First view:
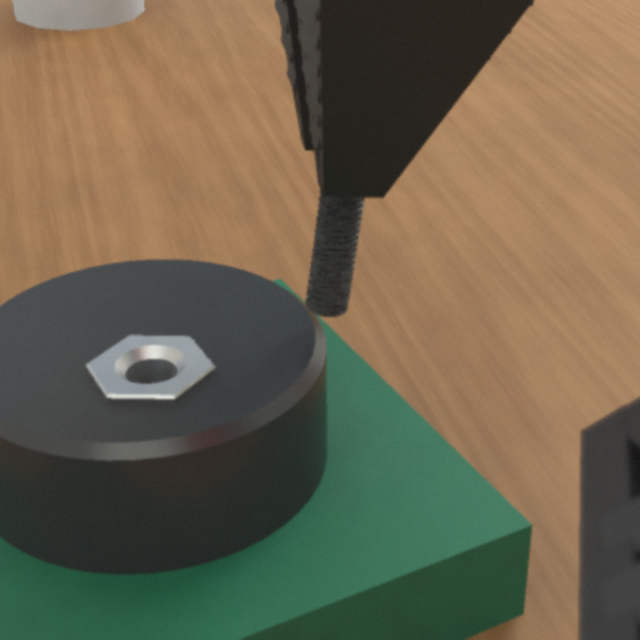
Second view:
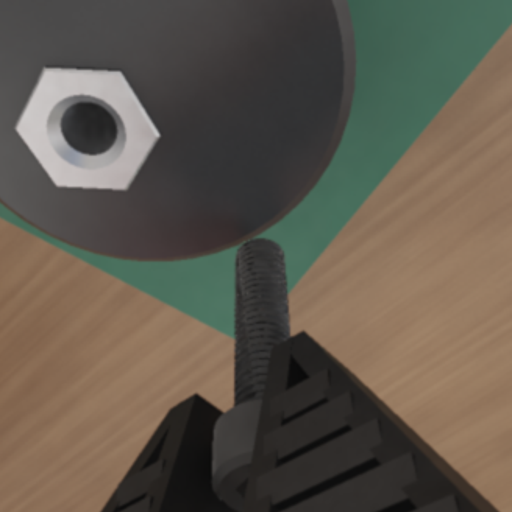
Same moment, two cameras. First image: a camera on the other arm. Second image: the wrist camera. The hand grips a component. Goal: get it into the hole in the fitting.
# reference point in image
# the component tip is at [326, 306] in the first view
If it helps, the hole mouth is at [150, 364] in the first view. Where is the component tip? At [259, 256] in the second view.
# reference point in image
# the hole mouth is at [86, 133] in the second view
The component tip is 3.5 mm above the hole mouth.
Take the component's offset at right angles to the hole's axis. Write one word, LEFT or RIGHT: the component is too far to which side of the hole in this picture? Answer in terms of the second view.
RIGHT
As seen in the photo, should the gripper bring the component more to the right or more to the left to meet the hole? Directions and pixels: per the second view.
It should bring it more to the left.
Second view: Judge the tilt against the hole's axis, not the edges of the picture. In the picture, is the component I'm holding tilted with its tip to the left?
Yes
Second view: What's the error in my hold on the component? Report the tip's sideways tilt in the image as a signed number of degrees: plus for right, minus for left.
-4.0°
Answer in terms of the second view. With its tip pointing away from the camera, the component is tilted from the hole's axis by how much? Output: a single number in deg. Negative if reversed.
-6.3
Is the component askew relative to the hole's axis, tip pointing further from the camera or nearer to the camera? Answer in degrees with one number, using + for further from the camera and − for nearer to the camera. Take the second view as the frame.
-6.3
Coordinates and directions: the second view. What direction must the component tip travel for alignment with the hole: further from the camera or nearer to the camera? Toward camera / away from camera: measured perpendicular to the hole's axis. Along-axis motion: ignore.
Nearer
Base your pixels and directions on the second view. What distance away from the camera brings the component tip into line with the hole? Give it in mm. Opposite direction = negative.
-10.9
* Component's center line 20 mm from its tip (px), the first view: [340, 208]
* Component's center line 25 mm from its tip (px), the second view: [264, 378]
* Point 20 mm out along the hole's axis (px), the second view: [47, 191]
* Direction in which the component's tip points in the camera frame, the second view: [0.00, -0.59, 0.81]
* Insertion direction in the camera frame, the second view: [0.04, -0.48, 0.87]
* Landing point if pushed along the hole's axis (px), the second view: [260, 245]
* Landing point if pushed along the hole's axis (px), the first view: [326, 323]
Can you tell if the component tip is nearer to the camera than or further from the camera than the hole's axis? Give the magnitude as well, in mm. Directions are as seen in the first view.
Further, 10.7 mm
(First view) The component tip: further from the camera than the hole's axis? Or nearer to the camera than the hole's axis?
Further
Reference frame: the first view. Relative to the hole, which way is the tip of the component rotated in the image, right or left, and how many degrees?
Left, 7.1 degrees
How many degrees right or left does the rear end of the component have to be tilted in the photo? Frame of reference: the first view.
7.1° left.
